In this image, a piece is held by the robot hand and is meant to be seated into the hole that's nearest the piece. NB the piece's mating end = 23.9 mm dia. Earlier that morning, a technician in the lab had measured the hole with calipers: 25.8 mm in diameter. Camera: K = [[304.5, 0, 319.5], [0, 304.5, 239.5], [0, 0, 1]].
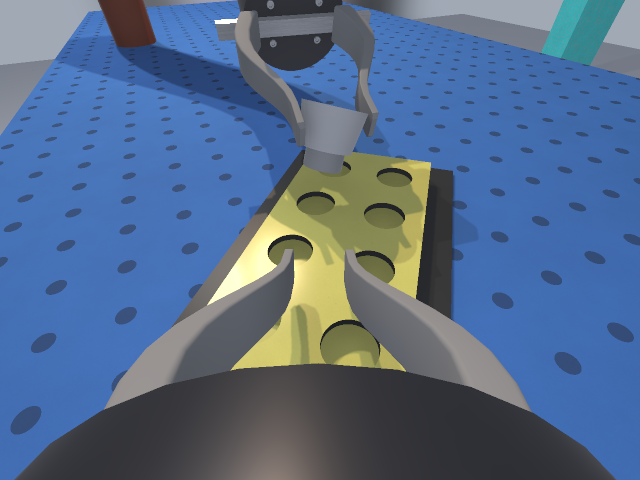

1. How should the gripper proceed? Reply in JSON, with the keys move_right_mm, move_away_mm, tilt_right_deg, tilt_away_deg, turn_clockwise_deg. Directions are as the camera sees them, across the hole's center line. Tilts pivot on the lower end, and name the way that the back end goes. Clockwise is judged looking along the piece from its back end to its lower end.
{"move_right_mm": -4.6, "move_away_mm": -1.8, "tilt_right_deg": -13, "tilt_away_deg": -20, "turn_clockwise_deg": 0}
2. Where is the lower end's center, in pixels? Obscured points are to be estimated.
(321, 168)
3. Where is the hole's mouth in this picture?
(315, 202)
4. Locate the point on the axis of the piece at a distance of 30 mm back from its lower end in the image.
(332, 116)
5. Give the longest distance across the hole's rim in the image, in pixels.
38 px
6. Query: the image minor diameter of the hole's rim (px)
23 px
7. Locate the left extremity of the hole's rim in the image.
(296, 203)
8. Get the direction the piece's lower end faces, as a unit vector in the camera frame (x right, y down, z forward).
[-0.21, 0.89, 0.40]
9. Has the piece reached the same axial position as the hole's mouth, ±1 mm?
no
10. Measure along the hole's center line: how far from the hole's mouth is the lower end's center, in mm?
25.1 mm
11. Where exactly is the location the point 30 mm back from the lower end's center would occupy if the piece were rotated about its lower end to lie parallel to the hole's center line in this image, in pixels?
(321, 119)
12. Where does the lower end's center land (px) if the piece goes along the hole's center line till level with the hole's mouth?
(322, 201)
